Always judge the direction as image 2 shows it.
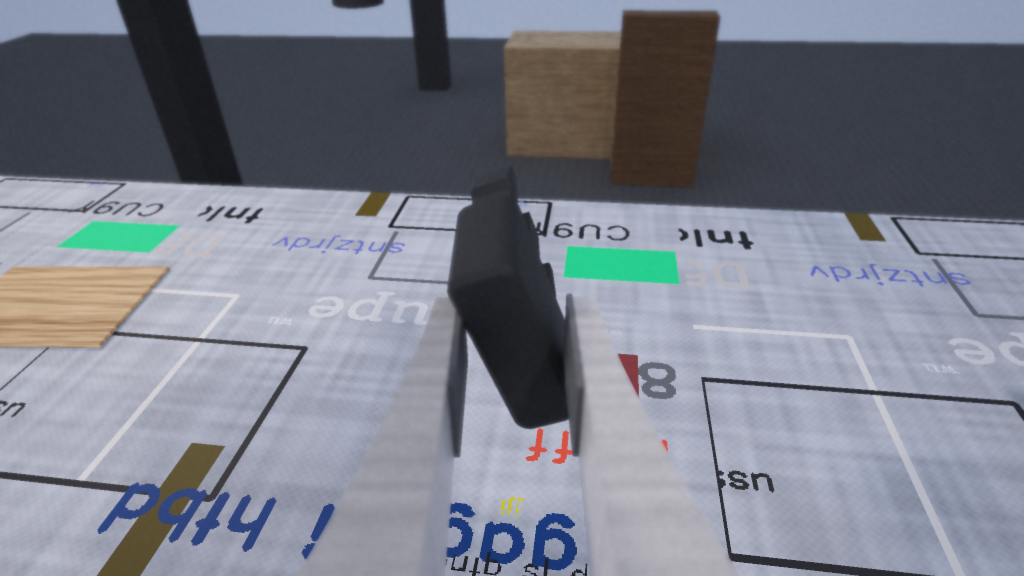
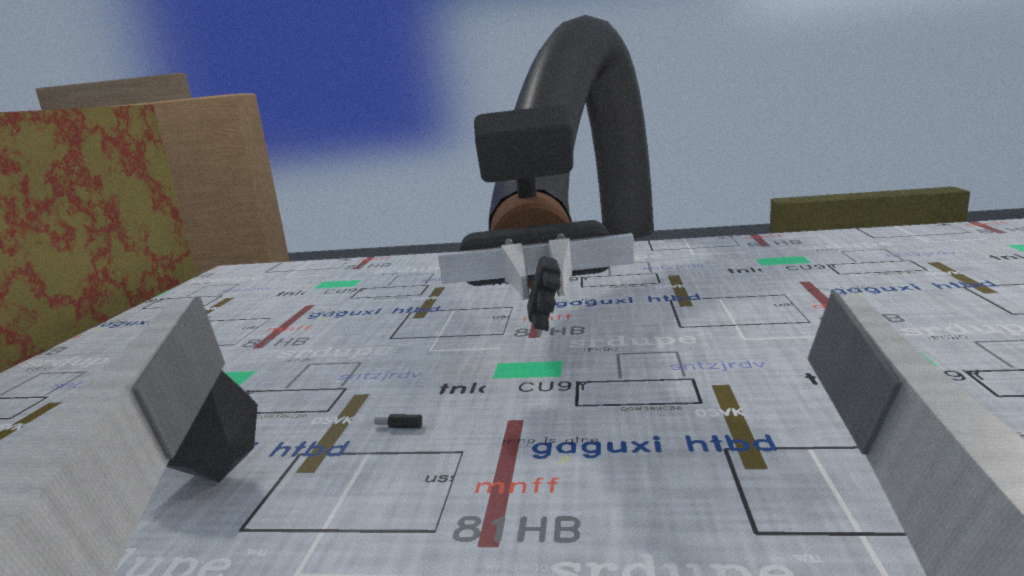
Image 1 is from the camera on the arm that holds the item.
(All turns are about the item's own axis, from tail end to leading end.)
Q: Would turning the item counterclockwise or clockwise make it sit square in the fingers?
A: Counterclockwise
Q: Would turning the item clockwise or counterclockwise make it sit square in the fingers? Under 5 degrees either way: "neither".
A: Counterclockwise
